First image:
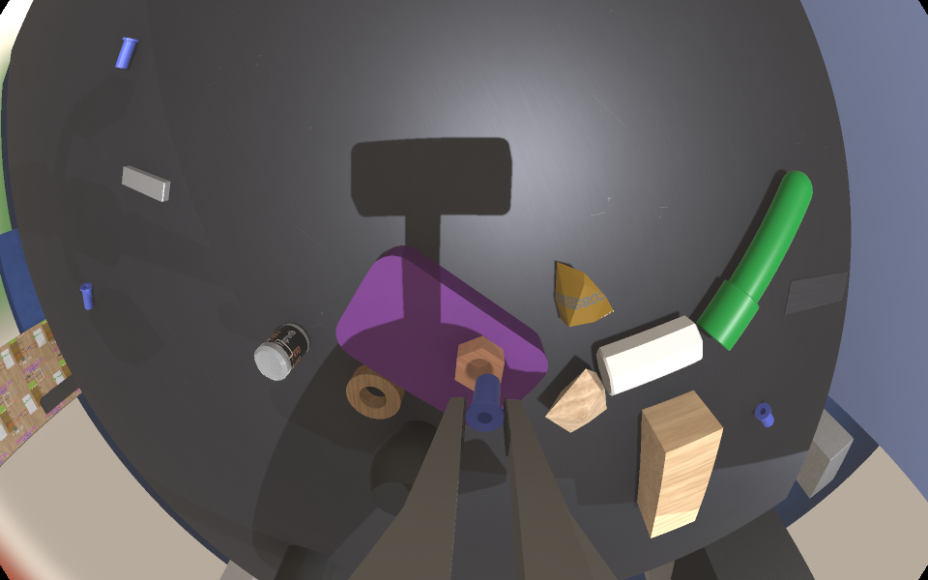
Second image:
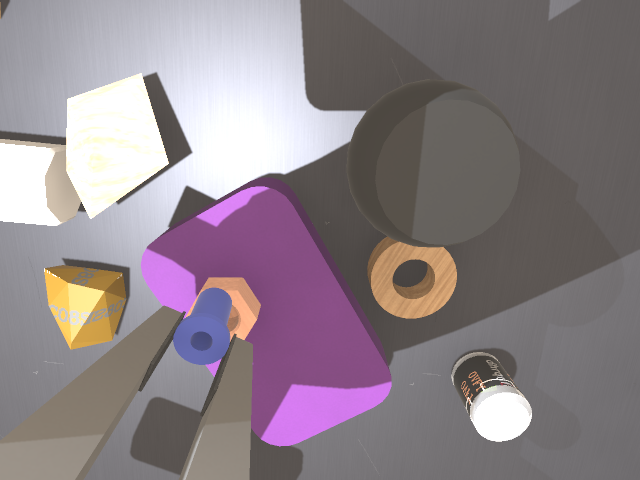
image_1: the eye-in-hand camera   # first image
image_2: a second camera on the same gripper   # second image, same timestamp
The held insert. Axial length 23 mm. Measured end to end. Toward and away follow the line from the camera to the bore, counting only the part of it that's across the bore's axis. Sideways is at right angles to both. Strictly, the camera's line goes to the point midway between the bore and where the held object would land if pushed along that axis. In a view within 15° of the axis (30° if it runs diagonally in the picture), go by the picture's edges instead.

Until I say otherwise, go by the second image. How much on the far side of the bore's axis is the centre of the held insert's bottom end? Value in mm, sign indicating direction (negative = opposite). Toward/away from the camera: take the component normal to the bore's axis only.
-5.3
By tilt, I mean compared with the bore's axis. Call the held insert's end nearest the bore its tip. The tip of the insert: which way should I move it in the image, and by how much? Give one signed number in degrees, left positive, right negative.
-4°
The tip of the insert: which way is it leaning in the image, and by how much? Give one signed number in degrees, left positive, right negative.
4°
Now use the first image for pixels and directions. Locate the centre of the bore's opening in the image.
(479, 371)
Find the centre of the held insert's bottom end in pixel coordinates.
(487, 384)
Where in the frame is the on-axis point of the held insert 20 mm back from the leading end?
(485, 413)
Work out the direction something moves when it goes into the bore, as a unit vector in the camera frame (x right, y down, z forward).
[0.05, -0.34, 0.94]
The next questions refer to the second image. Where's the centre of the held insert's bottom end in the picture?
(214, 303)
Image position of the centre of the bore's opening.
(220, 319)
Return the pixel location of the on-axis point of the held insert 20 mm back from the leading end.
(203, 336)
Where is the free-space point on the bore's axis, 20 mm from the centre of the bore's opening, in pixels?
(206, 351)
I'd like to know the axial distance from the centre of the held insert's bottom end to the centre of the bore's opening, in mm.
1.9 mm
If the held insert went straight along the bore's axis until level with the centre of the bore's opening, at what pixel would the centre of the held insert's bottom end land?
(216, 300)
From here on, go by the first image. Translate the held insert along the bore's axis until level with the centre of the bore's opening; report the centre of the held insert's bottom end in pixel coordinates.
(487, 381)
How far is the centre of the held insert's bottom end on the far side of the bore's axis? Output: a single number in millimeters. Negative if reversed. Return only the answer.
5.5
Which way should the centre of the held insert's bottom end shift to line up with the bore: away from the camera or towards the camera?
Towards
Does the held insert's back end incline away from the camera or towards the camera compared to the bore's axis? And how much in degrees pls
0°
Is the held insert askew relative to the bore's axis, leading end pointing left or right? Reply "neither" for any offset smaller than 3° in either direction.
Right
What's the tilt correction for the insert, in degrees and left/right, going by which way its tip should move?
4° left
